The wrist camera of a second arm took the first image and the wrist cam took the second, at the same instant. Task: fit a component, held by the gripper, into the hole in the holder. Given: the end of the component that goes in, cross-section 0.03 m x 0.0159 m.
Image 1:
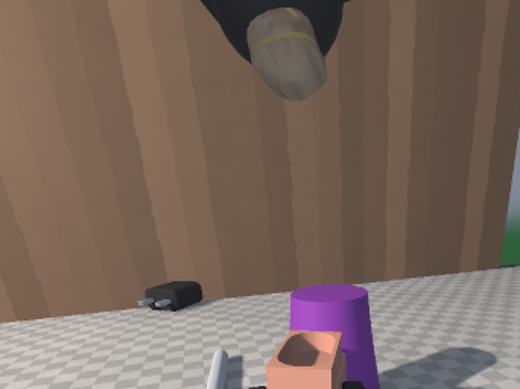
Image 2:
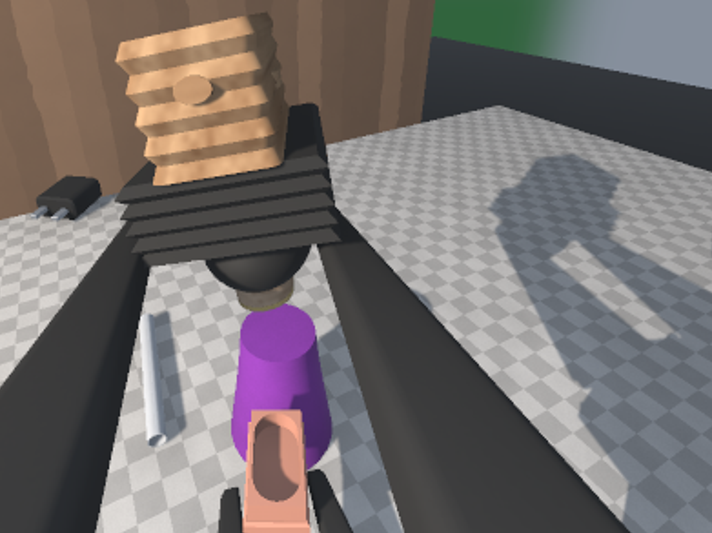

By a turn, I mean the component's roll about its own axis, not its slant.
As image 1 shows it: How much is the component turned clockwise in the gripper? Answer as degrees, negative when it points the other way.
-9
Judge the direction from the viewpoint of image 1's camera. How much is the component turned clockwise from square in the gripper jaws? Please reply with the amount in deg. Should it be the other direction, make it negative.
-9
